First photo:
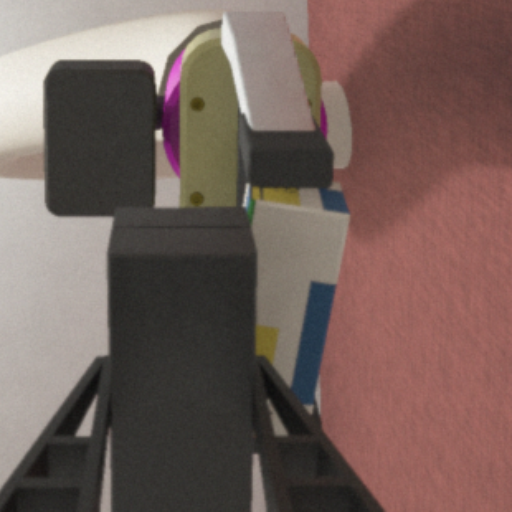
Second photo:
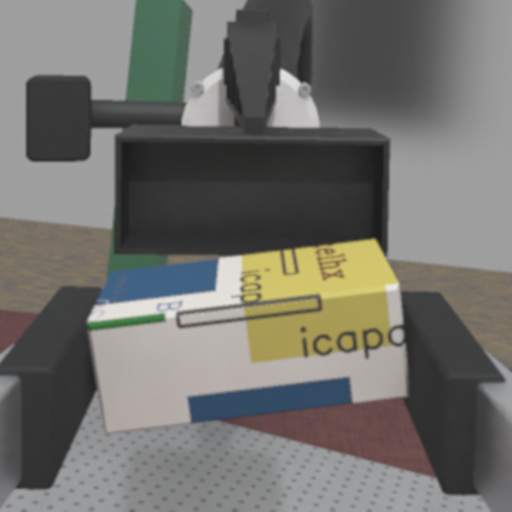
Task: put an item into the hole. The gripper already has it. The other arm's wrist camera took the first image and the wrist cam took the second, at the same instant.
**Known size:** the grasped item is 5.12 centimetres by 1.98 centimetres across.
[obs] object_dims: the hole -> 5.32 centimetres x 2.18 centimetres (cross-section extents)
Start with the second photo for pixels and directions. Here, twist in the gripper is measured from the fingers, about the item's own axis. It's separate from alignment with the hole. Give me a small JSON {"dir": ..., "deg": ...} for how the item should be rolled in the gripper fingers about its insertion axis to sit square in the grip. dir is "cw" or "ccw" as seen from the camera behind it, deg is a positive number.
{"dir": "cw", "deg": 8}
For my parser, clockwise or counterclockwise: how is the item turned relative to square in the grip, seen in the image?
counterclockwise
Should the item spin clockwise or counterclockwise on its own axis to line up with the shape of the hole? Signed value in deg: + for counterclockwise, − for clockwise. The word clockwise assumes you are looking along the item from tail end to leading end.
-8
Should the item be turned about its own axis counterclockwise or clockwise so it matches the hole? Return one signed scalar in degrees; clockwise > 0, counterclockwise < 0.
8
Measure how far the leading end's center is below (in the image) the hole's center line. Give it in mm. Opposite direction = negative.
20
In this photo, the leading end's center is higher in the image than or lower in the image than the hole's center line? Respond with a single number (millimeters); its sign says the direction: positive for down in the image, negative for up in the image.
20
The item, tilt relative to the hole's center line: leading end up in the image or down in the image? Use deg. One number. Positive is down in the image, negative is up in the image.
-5
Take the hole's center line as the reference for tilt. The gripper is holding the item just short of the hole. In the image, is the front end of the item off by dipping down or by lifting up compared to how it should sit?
up
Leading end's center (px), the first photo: (278, 327)
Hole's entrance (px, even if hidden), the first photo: (180, 342)
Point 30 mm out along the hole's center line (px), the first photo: (179, 280)
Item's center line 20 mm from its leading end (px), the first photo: (275, 287)
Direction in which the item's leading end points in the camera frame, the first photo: [-0.08, 0.22, -0.97]
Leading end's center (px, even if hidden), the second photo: (249, 302)
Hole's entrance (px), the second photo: (252, 196)
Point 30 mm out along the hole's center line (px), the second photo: (253, 232)
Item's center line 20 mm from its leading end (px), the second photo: (250, 353)
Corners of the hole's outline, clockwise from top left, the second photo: (120, 141), (384, 145), (381, 251), (120, 248)
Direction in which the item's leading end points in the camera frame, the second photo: [-0.02, -0.13, 0.99]
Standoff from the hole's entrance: 6 mm
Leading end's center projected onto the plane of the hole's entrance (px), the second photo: (249, 293)
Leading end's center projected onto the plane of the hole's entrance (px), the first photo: (281, 341)
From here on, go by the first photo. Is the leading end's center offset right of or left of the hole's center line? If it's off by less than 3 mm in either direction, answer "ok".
Right
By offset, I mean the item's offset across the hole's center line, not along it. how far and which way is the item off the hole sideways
20 mm right
